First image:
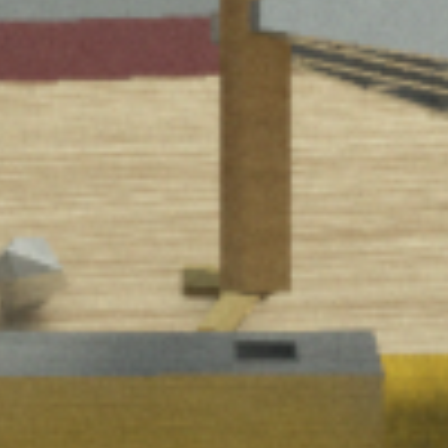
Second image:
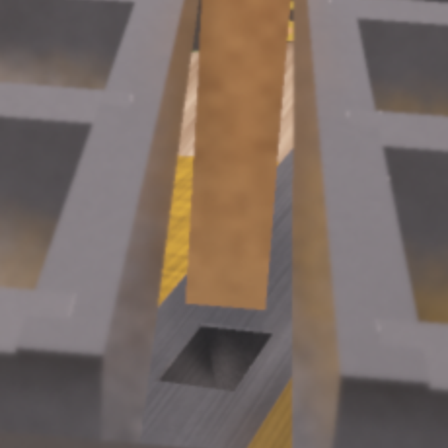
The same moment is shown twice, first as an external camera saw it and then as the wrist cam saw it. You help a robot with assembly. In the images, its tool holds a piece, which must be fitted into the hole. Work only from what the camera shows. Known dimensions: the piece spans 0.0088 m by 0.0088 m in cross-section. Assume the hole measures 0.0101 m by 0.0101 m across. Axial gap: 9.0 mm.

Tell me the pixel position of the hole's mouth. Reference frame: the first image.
(266, 350)

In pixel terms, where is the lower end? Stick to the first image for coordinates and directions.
(255, 293)

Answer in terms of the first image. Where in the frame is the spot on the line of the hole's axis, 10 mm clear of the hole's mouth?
(266, 293)

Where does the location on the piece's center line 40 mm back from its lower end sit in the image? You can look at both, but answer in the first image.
(255, 52)

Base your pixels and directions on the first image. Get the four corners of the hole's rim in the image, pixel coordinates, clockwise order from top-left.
(235, 341), (294, 340), (297, 359), (237, 359)

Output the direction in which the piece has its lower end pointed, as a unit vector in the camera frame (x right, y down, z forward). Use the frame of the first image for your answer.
[0.00, 1.00, 0.06]

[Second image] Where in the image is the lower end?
(227, 278)

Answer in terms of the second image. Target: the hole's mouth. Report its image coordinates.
(215, 355)

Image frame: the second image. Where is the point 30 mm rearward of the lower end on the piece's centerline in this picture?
(243, 47)

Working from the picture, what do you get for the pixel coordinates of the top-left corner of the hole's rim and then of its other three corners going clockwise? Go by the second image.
(200, 323), (272, 331), (233, 389), (157, 379)

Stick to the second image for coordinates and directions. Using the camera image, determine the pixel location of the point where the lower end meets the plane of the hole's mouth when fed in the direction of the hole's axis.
(246, 348)

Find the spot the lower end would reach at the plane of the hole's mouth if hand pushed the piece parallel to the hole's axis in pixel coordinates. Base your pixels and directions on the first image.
(255, 344)

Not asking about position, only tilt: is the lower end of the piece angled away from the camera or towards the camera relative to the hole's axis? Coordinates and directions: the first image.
towards

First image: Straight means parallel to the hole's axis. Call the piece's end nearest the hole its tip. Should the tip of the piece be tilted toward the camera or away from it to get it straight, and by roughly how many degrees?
Away from the camera, 20°

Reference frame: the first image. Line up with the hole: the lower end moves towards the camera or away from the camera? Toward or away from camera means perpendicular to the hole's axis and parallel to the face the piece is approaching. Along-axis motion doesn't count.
towards

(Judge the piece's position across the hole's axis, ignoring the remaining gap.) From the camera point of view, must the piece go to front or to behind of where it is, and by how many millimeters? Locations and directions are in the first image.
To front, 3.1 mm

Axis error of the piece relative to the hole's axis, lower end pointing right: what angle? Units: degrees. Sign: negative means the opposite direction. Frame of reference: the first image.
0

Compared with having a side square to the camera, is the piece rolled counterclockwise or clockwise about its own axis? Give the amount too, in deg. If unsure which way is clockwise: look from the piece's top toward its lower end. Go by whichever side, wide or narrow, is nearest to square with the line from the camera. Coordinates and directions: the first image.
Unclear from this view: probably between 8 deg clockwise and 32 deg counterclockwise. I'd look again from closer, or from another side.

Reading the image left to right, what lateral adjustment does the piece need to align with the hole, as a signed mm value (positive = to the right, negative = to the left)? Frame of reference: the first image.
+1.8 mm

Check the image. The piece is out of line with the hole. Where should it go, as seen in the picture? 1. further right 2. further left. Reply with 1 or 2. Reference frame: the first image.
1

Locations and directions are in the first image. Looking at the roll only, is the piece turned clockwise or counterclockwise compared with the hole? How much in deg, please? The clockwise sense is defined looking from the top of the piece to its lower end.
counterclockwise, 25 deg
